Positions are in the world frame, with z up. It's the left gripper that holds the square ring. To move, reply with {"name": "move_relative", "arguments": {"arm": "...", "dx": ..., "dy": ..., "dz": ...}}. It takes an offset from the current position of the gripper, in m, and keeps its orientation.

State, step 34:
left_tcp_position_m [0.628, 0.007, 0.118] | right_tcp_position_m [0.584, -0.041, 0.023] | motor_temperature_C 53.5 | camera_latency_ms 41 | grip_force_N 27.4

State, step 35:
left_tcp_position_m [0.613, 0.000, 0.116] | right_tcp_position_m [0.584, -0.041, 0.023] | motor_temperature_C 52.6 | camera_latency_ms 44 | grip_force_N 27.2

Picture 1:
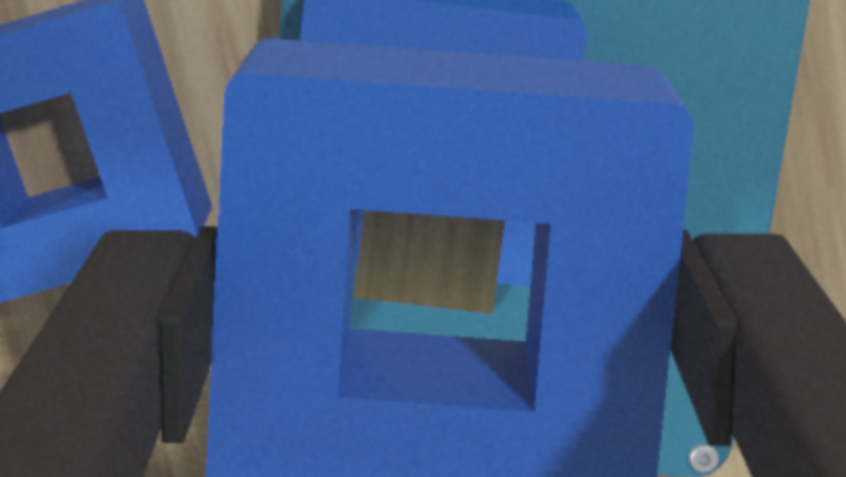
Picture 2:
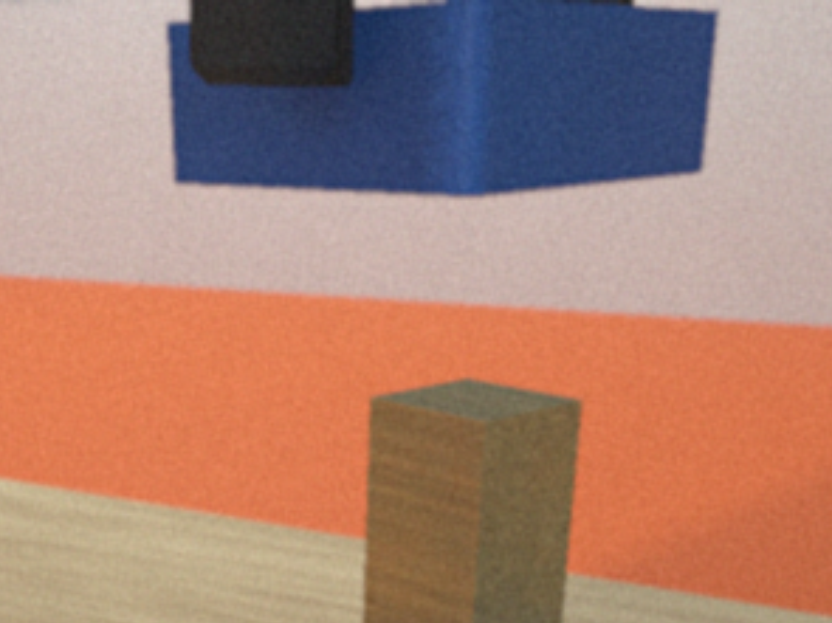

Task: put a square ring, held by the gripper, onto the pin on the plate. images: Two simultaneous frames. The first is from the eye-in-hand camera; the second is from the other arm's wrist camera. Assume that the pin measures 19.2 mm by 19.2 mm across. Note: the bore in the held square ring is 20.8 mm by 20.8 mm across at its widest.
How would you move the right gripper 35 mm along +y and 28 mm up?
{"name": "move_relative", "arguments": {"arm": "right", "dx": 0.000, "dy": 0.035, "dz": 0.028}}
